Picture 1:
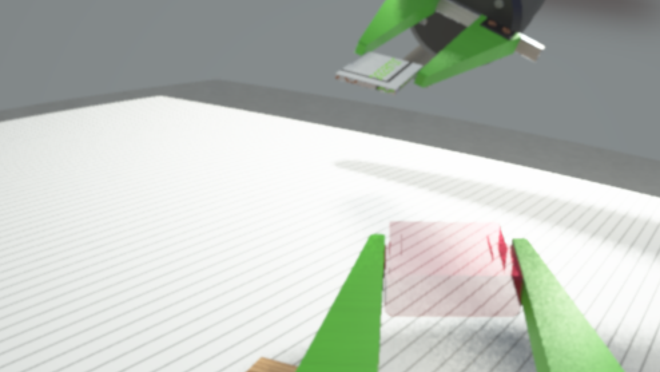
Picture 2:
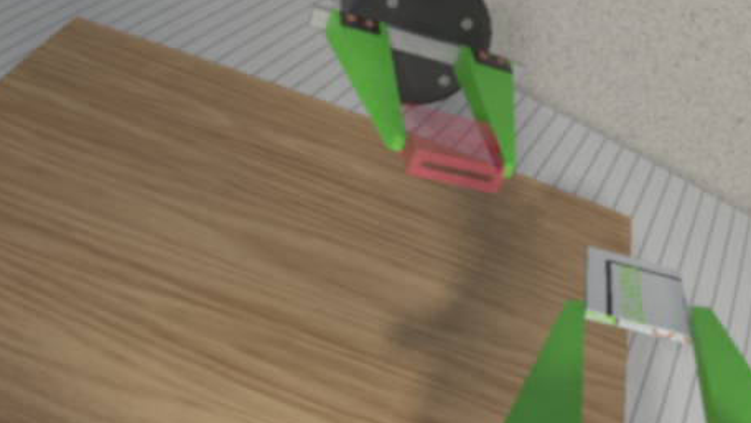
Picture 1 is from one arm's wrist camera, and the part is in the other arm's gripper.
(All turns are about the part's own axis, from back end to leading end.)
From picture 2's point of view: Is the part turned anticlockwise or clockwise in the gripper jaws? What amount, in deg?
clockwise, 13 degrees
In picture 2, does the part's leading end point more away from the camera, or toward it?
away
